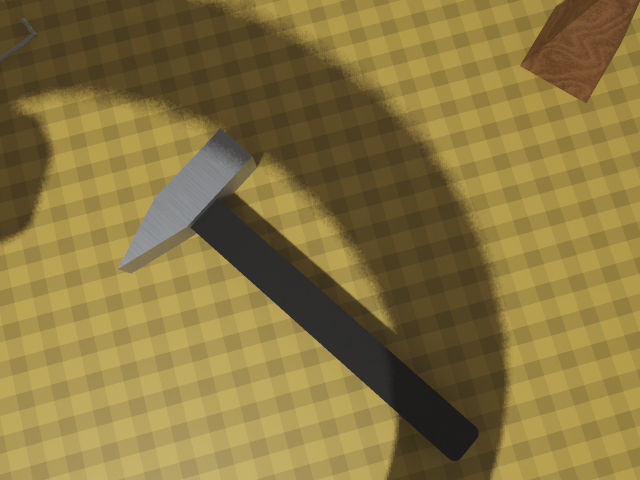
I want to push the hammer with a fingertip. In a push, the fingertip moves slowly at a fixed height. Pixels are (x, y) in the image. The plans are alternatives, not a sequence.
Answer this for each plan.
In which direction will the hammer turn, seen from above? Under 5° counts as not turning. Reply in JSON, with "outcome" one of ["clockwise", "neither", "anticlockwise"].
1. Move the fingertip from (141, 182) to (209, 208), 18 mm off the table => {"outcome": "neither"}
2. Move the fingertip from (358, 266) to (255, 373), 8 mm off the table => {"outcome": "clockwise"}
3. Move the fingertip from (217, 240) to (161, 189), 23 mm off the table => {"outcome": "clockwise"}
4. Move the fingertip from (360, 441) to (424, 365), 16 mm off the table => {"outcome": "anticlockwise"}
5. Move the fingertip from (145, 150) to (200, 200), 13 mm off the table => {"outcome": "neither"}
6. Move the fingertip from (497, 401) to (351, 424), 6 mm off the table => {"outcome": "clockwise"}
